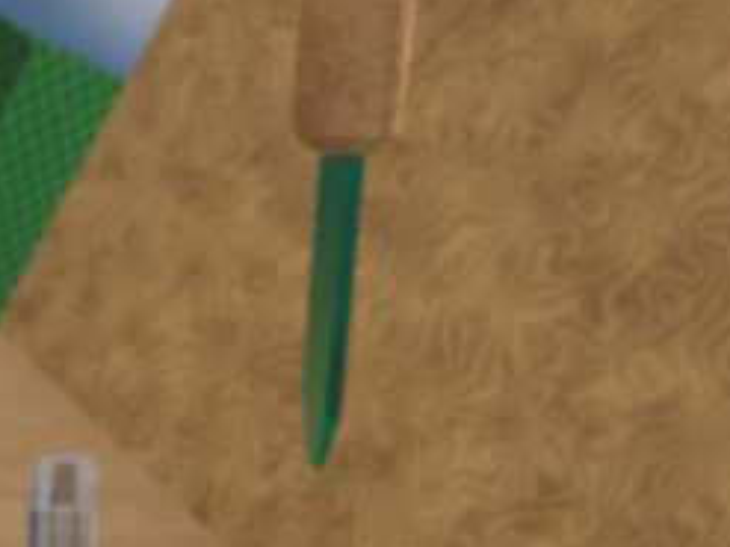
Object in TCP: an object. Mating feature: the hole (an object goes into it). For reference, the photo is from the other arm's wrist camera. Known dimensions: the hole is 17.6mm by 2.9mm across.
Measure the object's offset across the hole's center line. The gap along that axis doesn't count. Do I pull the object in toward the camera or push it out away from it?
Pull it in toward the camera, 4 mm.

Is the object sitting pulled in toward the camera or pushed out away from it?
Pushed out away from the camera, 4 mm.

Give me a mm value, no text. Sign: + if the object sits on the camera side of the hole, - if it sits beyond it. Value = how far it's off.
-4

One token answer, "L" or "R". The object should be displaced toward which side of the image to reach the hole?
L

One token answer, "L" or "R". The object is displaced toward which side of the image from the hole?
R

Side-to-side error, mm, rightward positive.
31 mm
